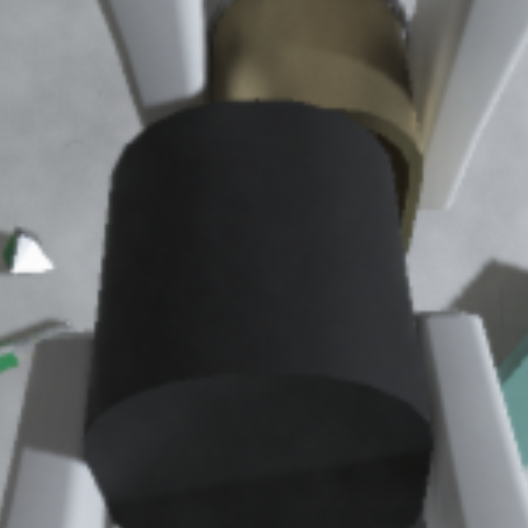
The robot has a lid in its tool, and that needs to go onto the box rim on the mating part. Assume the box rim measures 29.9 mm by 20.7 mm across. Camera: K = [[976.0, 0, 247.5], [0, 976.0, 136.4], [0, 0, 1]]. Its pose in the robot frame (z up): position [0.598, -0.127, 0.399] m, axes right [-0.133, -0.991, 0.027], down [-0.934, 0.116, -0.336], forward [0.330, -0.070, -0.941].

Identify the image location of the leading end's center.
[256, 225]
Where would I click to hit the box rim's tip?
[312, 214]
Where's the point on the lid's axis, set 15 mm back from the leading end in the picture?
[259, 365]
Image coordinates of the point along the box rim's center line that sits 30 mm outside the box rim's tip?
[330, 511]
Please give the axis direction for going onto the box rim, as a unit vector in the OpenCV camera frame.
[0.00, -0.72, 0.69]
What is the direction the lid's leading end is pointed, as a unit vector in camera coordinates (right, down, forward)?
[-0.01, -0.73, 0.68]
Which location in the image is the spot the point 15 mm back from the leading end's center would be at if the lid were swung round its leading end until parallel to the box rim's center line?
[257, 364]
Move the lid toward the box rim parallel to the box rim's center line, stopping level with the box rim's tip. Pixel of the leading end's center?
[256, 200]
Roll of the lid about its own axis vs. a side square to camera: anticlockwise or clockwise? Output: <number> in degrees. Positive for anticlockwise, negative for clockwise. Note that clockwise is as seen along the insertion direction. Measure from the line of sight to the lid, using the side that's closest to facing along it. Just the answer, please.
3
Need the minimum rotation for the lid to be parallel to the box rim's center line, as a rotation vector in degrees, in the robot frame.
[0, 1, -1]
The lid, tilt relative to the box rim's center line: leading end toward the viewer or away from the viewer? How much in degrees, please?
1° toward
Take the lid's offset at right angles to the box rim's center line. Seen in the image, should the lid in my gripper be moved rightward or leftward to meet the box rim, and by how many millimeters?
Rightward, 5.5 mm
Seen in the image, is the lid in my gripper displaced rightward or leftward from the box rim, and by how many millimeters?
Leftward, 5.5 mm
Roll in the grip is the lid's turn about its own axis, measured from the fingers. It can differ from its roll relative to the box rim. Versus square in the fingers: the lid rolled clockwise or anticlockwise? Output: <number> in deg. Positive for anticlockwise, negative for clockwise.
0
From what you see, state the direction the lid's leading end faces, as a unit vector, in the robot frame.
[0.91, -0.12, -0.39]
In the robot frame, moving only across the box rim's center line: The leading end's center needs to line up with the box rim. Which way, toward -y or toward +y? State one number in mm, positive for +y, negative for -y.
-5.5
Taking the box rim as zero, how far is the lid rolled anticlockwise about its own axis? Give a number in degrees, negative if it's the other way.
4
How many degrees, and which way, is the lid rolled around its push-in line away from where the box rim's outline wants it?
4° counterclockwise.
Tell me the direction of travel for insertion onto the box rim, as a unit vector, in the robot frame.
[0.90, -0.13, -0.41]
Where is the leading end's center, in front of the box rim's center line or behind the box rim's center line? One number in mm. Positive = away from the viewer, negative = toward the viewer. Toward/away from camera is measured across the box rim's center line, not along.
-2.4
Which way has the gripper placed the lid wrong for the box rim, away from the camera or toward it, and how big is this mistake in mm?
Toward the camera, 2.4 mm.
